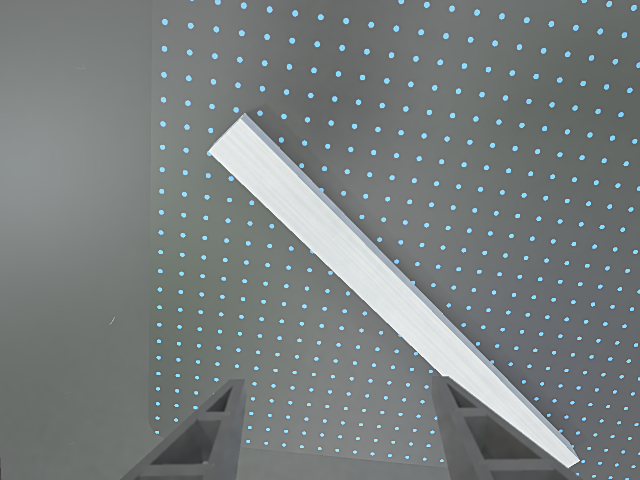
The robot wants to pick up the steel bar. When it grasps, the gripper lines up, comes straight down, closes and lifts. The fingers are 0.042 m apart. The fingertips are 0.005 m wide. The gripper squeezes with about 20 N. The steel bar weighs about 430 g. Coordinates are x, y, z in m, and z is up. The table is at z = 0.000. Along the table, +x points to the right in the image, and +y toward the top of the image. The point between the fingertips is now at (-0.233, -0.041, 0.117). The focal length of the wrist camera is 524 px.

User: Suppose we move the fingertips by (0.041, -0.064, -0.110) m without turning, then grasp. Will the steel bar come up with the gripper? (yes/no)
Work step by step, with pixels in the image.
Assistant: Open fingertips: (370, 342) and (460, 341)
Their height above the table: 0.008 m
Way in: a finger hits the steel bar at (462, 351).
Answer: no

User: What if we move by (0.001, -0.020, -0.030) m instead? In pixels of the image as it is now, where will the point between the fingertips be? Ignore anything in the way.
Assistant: (336, 375)

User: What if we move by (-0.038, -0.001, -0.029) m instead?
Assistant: (199, 320)

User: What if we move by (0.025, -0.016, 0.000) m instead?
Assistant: (441, 439)

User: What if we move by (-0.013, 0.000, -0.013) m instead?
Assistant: (283, 351)
